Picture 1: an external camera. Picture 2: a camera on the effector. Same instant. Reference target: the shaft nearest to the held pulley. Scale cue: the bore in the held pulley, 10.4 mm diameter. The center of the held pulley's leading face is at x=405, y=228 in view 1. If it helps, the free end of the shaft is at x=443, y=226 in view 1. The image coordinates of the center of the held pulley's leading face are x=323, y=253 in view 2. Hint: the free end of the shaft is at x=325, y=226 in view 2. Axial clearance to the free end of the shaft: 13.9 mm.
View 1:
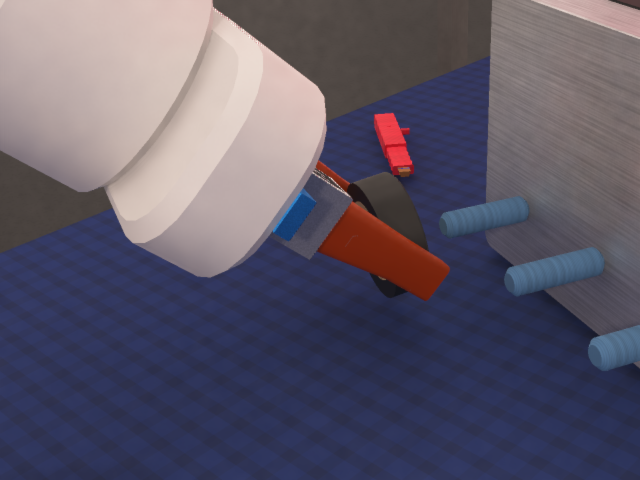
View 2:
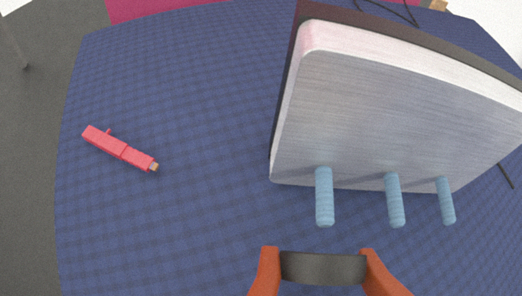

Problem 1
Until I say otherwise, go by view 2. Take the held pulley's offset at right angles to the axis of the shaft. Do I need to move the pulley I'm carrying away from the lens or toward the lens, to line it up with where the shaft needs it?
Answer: I need to move it away from the lens.
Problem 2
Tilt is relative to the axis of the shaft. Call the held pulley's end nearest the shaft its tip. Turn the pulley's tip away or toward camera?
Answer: away
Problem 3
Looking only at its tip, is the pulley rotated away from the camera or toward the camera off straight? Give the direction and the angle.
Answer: Toward the camera, 8°
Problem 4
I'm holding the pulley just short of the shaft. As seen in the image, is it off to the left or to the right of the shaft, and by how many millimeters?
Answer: To the left, 0.9 mm
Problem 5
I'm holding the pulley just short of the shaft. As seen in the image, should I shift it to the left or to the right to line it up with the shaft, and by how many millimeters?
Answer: To the right, 0.9 mm
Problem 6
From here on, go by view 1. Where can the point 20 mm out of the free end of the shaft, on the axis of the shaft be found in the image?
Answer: x=390, y=238
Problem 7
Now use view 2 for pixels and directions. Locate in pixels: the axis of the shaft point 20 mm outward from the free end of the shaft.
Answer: x=325, y=266
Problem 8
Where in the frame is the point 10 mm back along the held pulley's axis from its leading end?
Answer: x=321, y=273
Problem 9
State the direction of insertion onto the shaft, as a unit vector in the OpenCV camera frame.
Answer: [0.07, -0.85, 0.52]
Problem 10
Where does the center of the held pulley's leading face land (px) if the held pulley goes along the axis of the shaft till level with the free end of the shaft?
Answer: x=323, y=225
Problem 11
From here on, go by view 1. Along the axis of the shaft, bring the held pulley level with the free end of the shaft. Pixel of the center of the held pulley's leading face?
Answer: x=441, y=220
